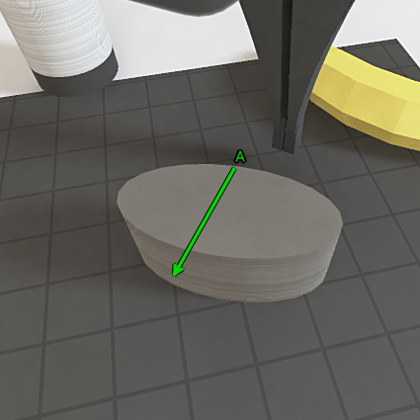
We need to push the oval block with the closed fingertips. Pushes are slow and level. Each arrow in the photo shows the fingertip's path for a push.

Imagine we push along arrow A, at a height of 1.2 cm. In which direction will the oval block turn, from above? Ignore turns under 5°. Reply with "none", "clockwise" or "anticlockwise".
anticlockwise
